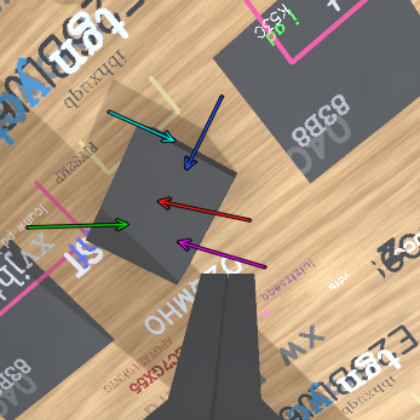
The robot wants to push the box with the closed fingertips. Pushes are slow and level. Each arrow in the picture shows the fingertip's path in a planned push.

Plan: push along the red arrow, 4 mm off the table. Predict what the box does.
It slides along with almost no turn.
